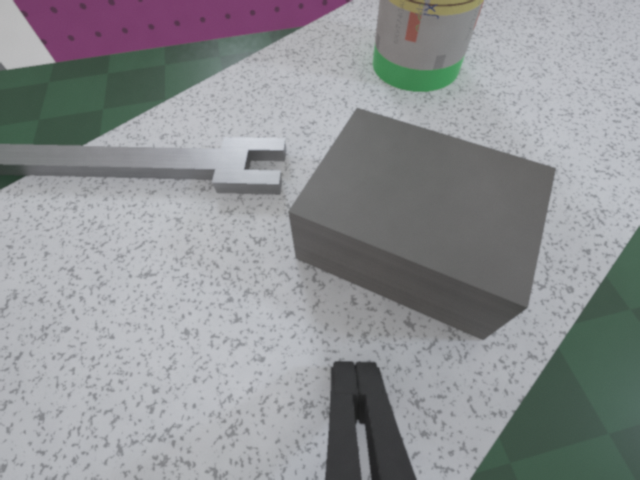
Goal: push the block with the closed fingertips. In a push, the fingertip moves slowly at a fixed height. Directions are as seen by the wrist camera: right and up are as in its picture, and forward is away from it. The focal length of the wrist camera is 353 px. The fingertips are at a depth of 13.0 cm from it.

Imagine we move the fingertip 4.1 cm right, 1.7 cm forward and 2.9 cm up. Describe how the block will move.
It slides, and turns counterclockwise by about 20° (seen from above).

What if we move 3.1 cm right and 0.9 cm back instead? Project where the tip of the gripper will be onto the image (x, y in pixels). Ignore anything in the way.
(448, 384)

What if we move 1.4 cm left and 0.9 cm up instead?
(317, 349)
